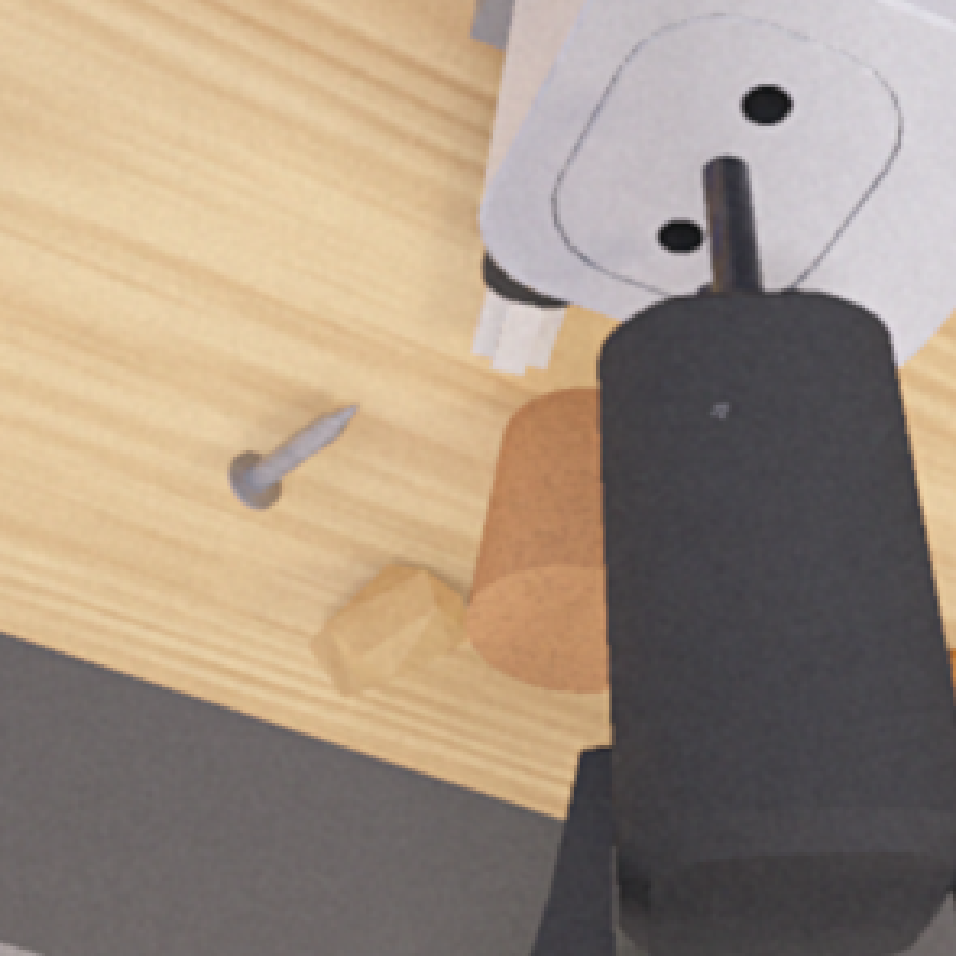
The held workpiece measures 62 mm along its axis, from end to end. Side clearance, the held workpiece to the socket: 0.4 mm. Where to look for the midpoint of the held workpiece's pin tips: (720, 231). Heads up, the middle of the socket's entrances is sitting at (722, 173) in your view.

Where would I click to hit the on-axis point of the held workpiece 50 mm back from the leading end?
(774, 754)
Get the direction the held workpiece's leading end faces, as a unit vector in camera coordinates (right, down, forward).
[-0.04, -0.80, 0.61]
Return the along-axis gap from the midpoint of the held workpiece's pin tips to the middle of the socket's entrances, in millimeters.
10.0 mm
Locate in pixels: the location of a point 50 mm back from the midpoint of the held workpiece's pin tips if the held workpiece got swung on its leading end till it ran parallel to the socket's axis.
(719, 701)
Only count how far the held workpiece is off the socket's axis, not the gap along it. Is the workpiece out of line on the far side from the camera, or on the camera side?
On the camera side, 1.3 mm.
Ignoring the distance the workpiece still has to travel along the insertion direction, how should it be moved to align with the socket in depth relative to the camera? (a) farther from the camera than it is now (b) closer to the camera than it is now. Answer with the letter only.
a
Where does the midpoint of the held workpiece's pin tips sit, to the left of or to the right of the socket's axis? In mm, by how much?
Left, 0.2 mm
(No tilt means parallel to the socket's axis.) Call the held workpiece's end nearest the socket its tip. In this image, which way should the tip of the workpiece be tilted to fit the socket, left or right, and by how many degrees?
Right, 5 degrees
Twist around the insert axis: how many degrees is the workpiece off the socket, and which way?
24°, counterclockwise
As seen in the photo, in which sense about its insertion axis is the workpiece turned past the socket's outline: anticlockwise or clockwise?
anticlockwise
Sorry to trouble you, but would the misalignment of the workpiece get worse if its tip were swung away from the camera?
No
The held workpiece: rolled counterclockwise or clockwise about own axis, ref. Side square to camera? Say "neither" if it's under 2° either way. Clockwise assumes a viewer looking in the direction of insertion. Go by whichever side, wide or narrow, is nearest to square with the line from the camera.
Clockwise
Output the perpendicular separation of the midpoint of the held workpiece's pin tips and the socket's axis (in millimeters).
1.3 mm
